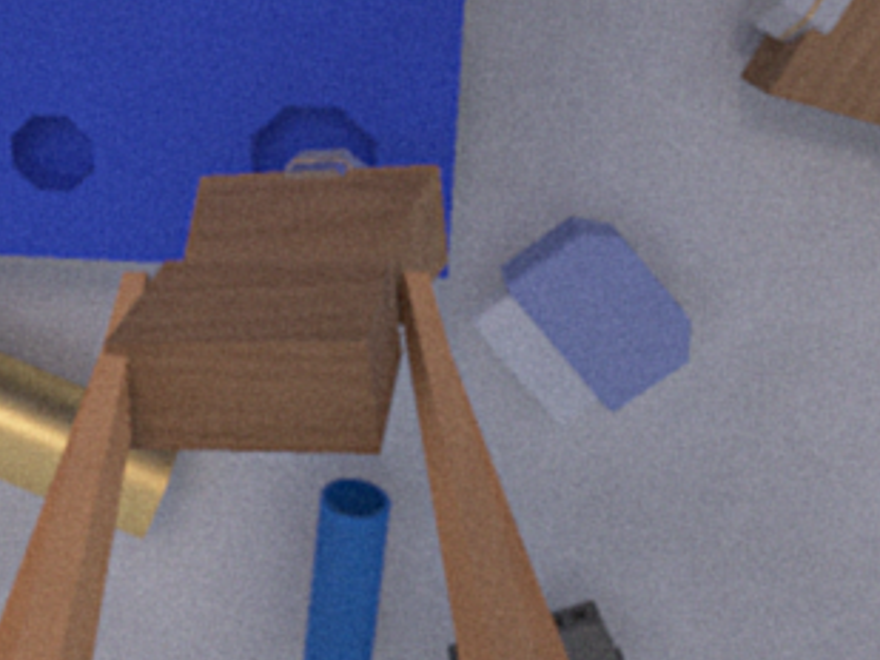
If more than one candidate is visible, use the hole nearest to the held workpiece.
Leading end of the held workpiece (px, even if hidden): (330,200)
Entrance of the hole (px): (312,164)
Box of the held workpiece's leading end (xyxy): [277, 150, 384, 250]
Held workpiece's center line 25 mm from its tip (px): (302,261)
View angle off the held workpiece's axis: 25°
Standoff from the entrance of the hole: 11 mm
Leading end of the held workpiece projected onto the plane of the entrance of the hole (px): (332,175)
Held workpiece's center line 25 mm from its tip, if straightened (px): (323,270)
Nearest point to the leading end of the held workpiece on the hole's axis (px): (308,189)
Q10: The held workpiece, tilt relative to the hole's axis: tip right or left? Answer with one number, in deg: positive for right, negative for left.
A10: 8
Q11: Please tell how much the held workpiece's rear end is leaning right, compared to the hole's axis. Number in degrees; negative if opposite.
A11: -8
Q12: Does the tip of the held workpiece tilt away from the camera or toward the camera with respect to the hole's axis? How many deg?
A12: 3° away
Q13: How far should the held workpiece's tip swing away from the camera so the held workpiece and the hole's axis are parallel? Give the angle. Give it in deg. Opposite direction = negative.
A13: -3
